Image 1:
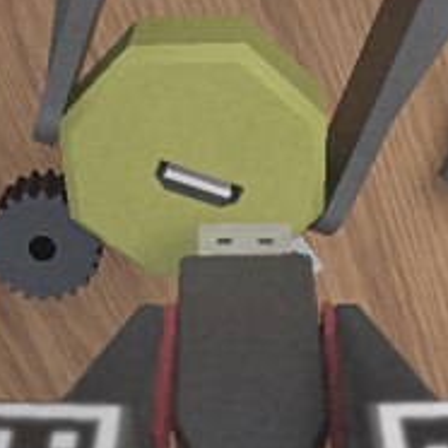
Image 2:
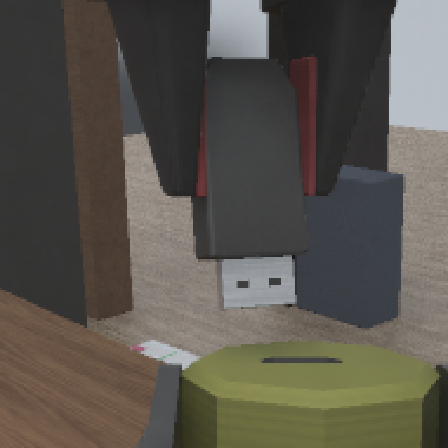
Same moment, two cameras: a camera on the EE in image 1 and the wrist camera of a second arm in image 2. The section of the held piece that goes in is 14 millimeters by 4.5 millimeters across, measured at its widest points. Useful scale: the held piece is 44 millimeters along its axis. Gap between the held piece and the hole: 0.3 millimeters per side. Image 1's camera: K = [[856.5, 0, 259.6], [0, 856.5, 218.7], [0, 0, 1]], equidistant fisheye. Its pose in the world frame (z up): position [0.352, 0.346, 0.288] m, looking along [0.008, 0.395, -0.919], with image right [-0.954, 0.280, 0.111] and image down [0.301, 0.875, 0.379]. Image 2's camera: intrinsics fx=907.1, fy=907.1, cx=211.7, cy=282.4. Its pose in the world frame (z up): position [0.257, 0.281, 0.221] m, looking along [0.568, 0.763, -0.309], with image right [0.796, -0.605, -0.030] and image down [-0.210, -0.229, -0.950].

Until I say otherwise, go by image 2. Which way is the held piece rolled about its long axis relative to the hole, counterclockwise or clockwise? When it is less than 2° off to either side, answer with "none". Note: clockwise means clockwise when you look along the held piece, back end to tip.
counterclockwise

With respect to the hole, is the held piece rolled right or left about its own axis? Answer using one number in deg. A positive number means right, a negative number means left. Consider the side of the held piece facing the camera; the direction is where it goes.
22

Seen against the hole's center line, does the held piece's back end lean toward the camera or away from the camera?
away

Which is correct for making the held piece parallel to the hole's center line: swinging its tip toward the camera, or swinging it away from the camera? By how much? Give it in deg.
away, 7°

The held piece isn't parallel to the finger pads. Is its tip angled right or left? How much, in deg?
right, 1°
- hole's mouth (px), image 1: x=197, y=186
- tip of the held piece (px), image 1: x=244, y=234
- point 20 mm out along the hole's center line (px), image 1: x=190, y=254
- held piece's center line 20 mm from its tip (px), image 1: x=247, y=328
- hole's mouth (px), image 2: x=301, y=360
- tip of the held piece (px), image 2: x=255, y=306
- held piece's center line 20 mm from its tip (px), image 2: x=247, y=196
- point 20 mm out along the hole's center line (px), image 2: x=302, y=250
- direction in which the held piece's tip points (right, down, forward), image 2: [0.07, 1.00, 0.00]
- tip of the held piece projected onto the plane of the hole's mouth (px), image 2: x=255, y=360
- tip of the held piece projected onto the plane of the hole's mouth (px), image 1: x=244, y=201
